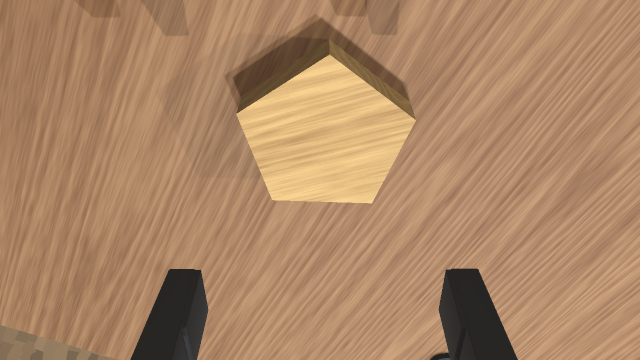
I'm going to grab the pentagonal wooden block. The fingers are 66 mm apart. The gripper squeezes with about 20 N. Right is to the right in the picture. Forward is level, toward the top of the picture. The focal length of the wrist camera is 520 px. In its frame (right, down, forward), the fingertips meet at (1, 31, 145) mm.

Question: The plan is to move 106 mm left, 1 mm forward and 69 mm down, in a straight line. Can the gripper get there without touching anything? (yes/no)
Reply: yes

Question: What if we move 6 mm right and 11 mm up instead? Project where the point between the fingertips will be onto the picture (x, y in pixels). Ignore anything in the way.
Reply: (345, 320)

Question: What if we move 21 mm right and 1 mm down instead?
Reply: (399, 287)
